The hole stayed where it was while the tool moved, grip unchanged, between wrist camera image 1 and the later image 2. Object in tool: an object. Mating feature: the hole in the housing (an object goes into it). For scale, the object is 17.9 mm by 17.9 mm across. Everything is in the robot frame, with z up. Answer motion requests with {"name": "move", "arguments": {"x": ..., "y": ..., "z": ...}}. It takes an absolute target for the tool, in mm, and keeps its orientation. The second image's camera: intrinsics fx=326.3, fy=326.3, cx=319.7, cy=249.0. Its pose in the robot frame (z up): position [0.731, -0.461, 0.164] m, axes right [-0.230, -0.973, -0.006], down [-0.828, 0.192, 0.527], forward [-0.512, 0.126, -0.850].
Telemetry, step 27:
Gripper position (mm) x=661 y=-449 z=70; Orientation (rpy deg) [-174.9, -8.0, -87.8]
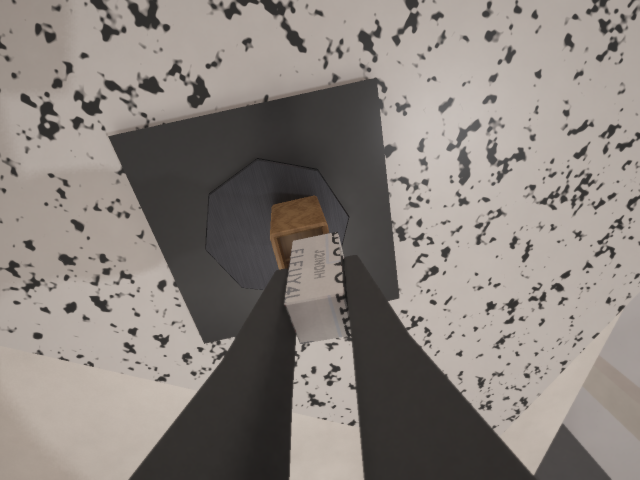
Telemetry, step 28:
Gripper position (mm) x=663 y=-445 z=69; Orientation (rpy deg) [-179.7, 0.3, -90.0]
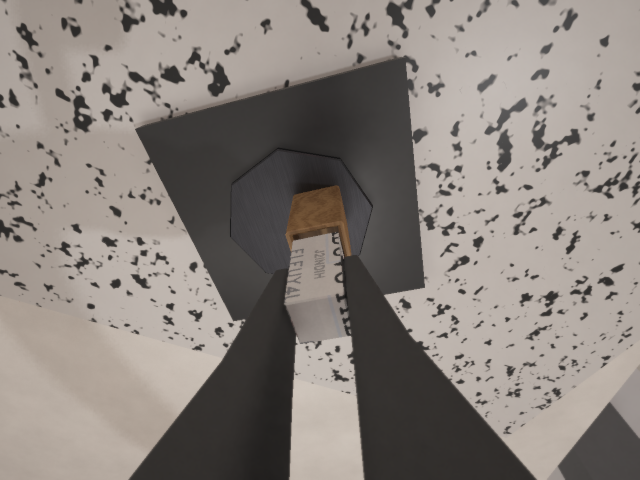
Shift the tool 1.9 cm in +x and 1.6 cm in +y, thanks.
{"name": "move", "arguments": {"x": 682, "y": -429, "z": 69}}

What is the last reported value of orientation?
[-179.7, 0.3, -90.0]

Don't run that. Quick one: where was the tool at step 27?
x=661 y=-449 z=70
